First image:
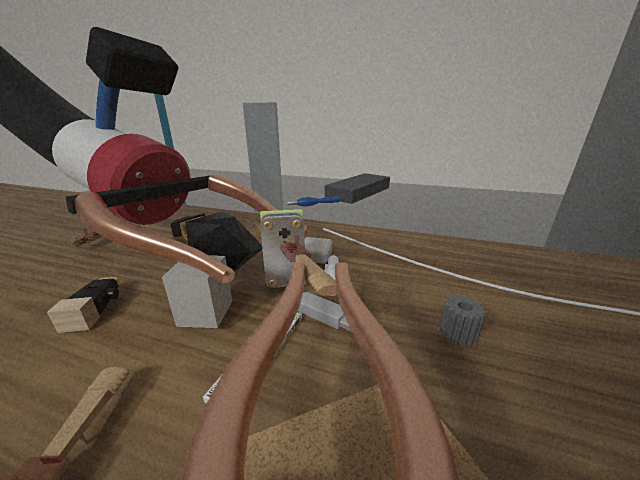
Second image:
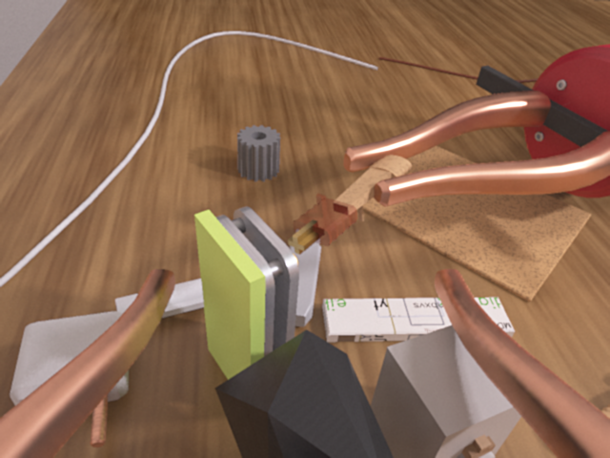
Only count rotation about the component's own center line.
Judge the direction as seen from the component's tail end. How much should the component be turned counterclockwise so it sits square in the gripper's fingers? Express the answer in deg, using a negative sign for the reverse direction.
12

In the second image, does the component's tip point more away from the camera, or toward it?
Toward

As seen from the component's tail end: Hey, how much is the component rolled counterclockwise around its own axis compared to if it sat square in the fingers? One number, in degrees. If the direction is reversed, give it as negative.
-12

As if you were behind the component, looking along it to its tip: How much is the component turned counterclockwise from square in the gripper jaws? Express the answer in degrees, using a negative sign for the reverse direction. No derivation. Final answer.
-12
